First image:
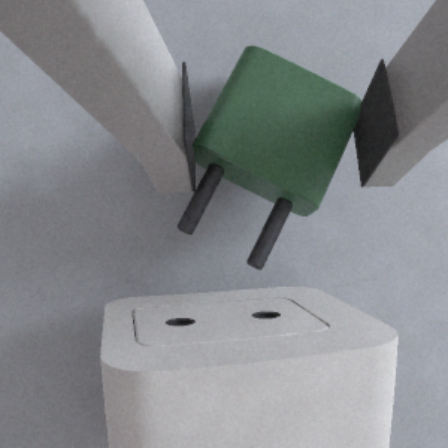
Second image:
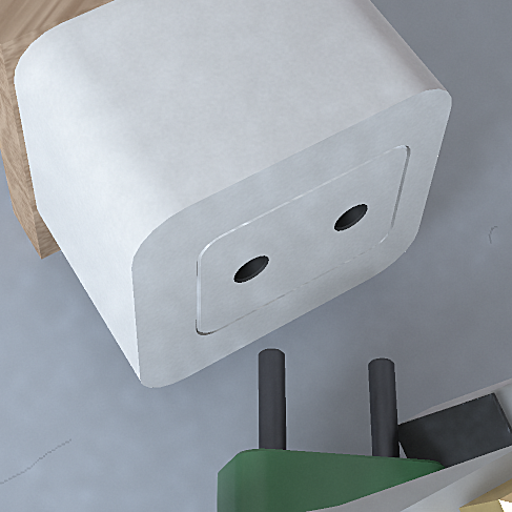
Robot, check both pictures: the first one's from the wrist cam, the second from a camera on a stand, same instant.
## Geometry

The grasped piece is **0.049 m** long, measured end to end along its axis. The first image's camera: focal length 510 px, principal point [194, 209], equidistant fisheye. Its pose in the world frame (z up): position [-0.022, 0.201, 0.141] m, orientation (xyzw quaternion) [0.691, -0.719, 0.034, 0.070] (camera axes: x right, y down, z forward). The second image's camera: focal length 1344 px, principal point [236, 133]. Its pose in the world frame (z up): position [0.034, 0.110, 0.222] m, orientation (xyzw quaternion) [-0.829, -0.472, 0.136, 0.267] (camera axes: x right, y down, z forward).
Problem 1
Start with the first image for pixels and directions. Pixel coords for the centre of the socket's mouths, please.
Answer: [224, 318]
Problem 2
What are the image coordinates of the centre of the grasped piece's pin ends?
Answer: [218, 249]
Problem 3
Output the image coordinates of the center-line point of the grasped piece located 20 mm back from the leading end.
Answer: [254, 177]
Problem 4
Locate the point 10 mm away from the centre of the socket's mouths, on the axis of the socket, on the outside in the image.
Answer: [222, 273]
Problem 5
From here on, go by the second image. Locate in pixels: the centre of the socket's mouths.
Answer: [301, 243]
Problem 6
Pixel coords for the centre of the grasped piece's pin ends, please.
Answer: [326, 356]
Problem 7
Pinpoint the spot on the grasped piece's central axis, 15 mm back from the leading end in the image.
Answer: [329, 446]
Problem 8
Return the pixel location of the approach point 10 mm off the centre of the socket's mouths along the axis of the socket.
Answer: [336, 290]
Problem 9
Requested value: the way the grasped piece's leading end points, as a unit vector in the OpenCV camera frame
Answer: [0.00, -0.88, 0.47]
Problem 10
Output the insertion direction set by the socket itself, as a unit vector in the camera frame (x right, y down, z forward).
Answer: [-0.52, -0.71, 0.48]
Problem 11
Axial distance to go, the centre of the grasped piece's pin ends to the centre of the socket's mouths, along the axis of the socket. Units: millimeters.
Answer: 13.1 mm
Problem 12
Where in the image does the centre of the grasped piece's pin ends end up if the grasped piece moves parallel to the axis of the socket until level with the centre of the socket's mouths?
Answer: [284, 295]
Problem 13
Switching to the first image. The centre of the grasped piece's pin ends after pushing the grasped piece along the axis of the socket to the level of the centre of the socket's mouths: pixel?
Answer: [220, 301]
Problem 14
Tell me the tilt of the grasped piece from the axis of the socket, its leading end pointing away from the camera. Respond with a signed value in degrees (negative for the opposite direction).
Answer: -14
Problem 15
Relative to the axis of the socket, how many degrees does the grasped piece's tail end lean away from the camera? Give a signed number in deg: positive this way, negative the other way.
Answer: 14
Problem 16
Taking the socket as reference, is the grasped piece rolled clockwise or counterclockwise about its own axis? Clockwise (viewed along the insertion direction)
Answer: Clockwise
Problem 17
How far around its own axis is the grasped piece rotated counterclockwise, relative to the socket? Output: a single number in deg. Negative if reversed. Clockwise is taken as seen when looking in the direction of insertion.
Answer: -12
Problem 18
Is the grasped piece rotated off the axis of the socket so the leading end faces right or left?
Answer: Left
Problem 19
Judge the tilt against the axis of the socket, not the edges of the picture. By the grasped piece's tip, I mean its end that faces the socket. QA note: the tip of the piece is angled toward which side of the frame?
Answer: Left
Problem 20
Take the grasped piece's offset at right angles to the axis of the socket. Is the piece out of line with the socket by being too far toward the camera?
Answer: No
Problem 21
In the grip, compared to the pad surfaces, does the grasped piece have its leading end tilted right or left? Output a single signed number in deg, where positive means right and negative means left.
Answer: -28
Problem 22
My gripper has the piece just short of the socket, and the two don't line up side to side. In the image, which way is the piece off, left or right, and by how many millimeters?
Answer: Left, 0.8 mm
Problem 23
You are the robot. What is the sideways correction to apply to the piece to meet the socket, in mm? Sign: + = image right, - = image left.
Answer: +0.8 mm
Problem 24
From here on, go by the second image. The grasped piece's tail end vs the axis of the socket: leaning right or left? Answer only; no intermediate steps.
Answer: Left
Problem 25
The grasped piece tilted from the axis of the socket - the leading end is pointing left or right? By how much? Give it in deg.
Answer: 31 degrees right
